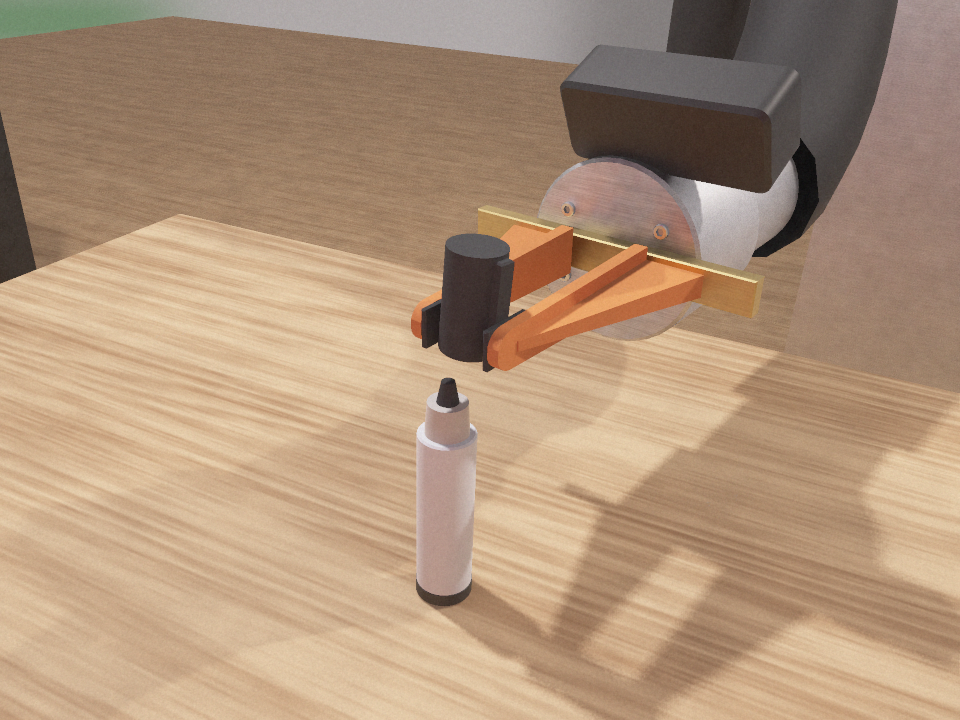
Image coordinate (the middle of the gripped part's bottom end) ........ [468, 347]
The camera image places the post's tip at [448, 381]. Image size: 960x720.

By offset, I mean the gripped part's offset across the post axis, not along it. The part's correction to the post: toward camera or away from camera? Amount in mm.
Away from camera, 4 mm.
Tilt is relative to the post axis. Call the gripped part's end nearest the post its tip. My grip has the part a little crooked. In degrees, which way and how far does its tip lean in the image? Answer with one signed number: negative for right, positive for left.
3°
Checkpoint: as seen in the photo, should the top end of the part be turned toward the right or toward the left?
left
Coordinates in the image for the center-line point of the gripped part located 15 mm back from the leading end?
[473, 298]
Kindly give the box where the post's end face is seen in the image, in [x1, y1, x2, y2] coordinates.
[441, 377, 455, 384]
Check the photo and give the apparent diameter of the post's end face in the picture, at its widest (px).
14
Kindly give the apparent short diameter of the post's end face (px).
7
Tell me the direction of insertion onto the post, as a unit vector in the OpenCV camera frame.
[-0.04, 0.88, 0.48]
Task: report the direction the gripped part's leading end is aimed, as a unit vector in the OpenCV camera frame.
[-0.09, 0.87, 0.49]
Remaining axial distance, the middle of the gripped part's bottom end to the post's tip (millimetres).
13 mm
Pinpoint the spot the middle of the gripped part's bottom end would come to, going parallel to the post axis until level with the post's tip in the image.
[467, 389]
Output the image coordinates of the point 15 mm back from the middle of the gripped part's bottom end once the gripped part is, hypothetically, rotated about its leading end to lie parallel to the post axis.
[470, 297]
